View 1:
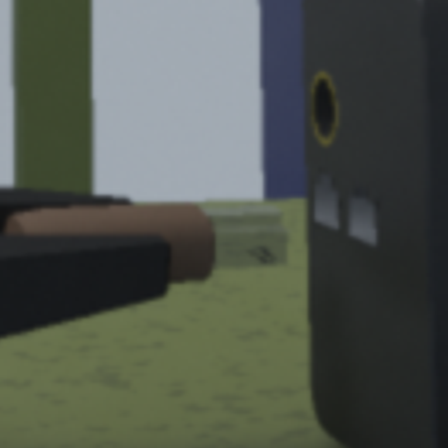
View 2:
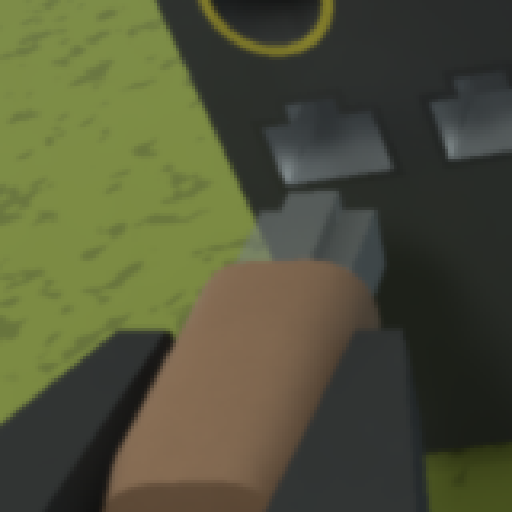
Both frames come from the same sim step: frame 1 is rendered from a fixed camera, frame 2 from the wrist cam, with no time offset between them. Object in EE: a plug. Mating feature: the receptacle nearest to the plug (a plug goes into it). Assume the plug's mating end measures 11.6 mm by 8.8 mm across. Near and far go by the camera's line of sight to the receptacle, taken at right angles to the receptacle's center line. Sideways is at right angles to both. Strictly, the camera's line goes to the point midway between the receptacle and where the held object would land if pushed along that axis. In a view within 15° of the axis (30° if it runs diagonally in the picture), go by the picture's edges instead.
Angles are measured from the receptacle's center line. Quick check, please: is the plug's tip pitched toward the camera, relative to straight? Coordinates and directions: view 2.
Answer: No

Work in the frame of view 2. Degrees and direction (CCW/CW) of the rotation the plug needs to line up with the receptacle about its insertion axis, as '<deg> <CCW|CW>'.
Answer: 10 CCW

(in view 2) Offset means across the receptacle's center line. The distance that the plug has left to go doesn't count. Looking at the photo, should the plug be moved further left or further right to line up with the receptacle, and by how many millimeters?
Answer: Further left, 3 mm

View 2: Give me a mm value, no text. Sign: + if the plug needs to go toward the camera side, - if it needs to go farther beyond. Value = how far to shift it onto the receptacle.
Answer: 4
